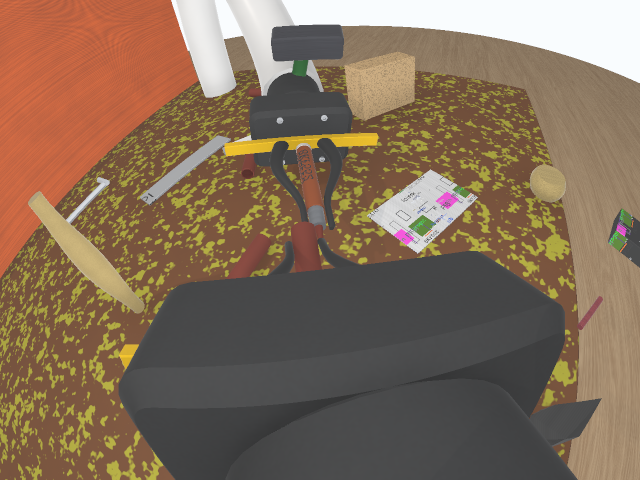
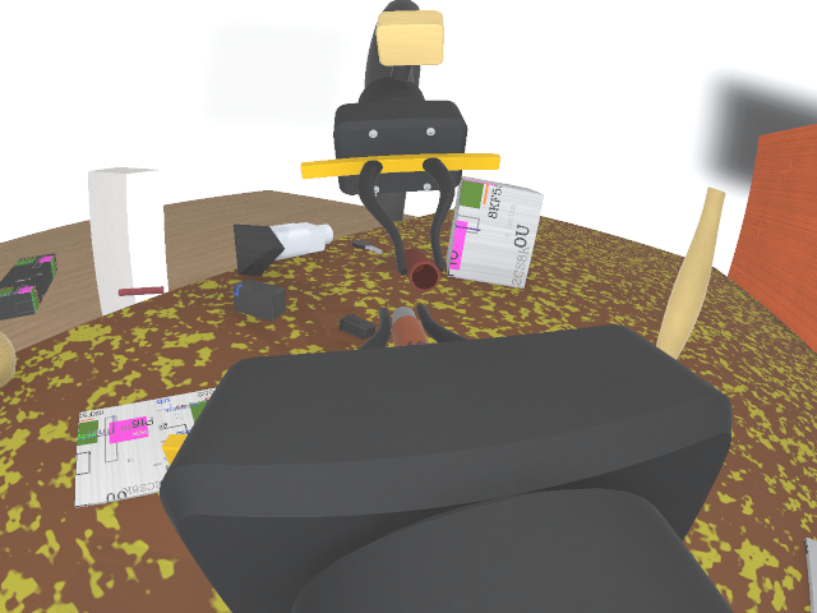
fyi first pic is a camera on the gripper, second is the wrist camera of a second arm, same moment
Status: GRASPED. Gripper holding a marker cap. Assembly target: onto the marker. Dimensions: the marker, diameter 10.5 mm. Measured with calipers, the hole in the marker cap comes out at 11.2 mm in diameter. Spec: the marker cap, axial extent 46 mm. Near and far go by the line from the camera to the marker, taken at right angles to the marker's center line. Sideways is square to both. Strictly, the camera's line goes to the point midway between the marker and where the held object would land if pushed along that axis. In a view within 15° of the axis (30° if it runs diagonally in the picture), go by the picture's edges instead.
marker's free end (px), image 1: (320, 239)
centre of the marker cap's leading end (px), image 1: (302, 228)
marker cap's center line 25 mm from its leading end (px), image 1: (308, 268)
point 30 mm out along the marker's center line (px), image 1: (329, 283)
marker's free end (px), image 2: (401, 310)
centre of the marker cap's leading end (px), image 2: (424, 276)
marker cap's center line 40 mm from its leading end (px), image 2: (414, 262)
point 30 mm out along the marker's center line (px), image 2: (396, 290)
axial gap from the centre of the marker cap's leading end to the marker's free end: 1.5 mm
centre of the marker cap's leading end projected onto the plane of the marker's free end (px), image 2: (425, 277)
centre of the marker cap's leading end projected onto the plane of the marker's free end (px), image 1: (302, 226)
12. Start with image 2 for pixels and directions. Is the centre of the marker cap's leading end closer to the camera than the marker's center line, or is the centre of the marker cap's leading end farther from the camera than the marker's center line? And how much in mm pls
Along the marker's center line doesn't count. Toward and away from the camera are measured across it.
closer, 9.4 mm
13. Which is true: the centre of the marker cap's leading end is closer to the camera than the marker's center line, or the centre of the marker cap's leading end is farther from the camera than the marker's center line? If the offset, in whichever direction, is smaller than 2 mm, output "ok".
closer
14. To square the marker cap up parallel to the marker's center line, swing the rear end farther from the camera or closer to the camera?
closer
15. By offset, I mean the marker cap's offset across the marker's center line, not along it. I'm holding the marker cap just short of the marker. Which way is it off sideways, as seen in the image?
Right.
